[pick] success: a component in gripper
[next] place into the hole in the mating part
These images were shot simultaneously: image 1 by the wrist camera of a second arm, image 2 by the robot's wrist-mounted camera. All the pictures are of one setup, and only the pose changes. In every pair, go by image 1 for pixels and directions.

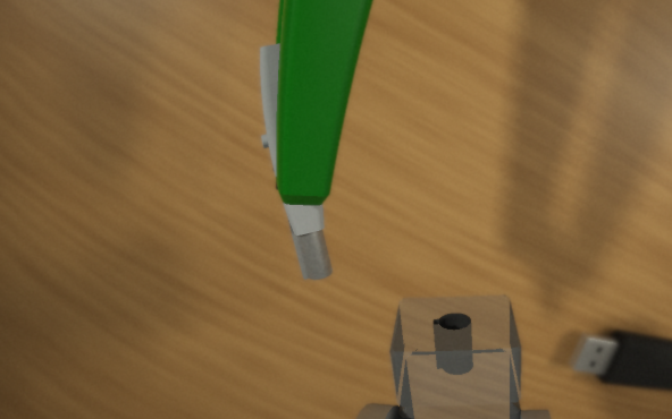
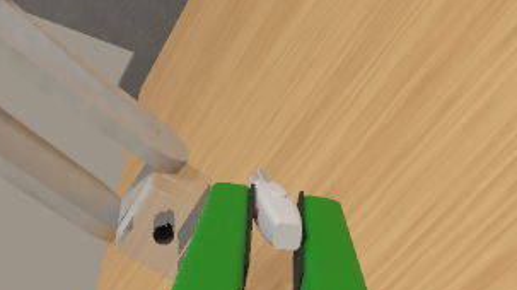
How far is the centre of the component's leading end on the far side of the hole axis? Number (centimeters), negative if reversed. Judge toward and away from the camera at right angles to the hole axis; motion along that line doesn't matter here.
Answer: 1.19
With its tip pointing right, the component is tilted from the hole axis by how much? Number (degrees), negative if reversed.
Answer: 6.4
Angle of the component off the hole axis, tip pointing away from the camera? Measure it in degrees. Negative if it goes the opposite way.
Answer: -2.5

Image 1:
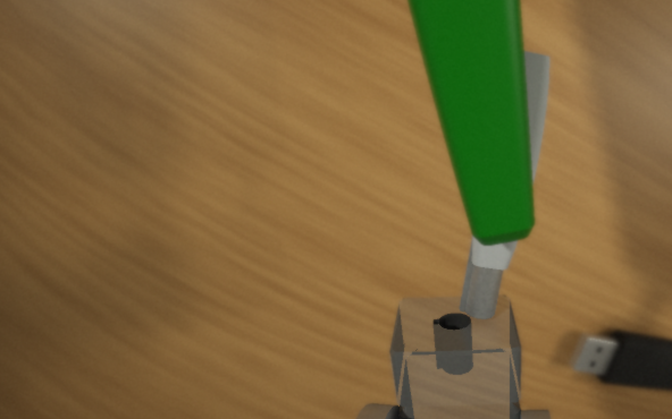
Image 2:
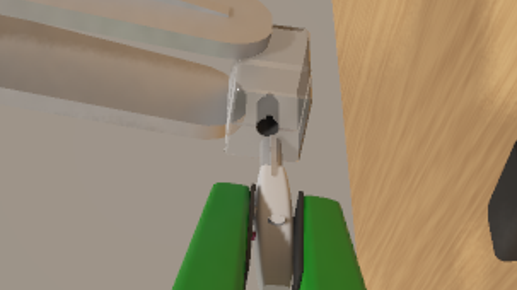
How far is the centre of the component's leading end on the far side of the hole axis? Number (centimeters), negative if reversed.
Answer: 0.10
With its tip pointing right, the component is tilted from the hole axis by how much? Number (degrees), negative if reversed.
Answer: -11.4
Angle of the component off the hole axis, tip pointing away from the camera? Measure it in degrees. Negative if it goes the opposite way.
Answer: -3.5

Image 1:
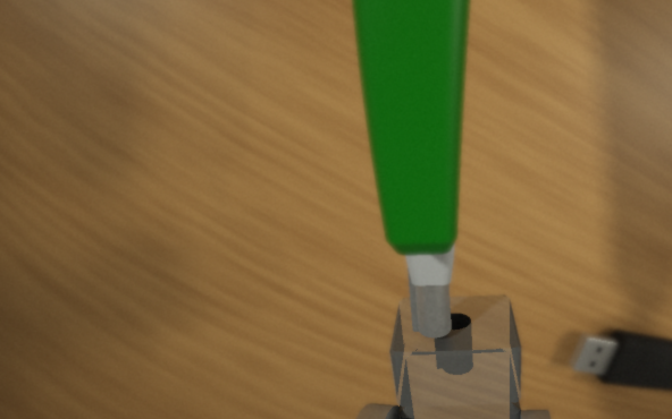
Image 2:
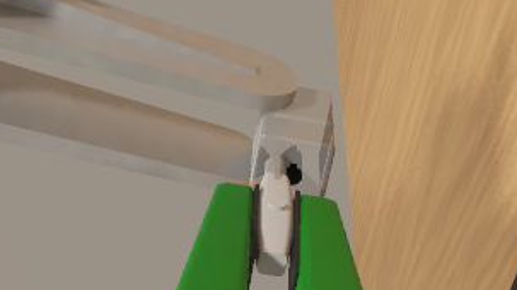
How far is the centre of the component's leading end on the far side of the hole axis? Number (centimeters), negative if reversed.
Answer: -0.30
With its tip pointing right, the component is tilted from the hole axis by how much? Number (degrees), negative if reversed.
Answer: -0.5
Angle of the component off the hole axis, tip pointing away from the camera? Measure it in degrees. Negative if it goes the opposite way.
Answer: -0.2
